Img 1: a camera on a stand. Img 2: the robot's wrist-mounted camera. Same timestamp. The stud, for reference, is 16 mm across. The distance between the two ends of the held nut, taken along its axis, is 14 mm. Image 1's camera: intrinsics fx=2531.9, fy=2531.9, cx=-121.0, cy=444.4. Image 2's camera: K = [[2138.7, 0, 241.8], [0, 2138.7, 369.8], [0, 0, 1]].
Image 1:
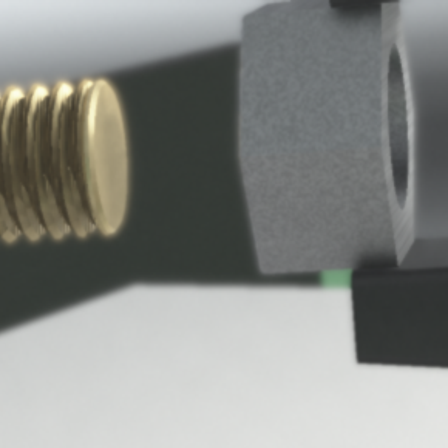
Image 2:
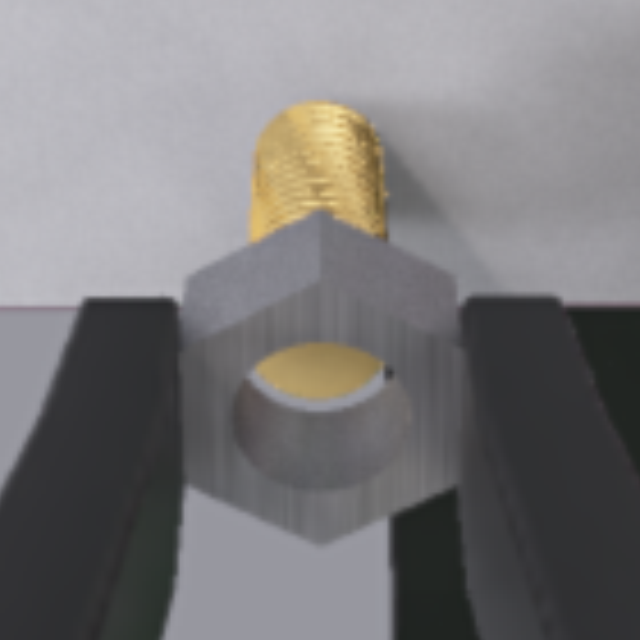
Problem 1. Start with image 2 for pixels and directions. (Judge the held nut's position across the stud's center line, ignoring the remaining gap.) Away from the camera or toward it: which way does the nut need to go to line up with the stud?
away
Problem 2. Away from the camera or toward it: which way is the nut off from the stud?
toward
